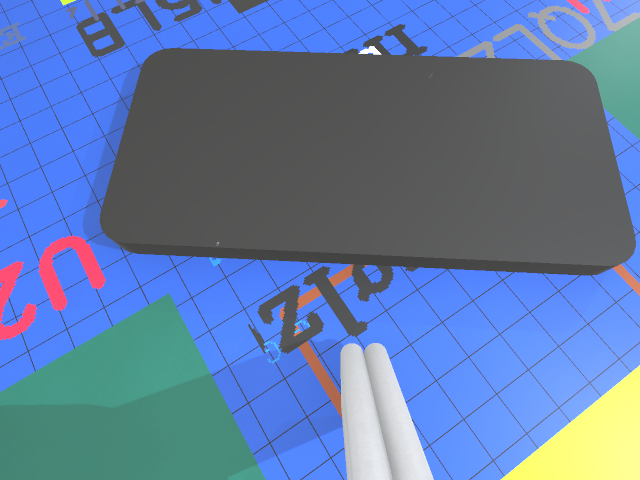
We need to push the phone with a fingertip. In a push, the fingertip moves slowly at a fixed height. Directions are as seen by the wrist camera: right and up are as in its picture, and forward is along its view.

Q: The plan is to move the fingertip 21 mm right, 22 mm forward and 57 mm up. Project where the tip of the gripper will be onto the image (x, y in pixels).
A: [420, 175]

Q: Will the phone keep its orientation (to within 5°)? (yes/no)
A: no

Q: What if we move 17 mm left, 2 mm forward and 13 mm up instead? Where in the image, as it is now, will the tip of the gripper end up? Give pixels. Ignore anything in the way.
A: [298, 326]
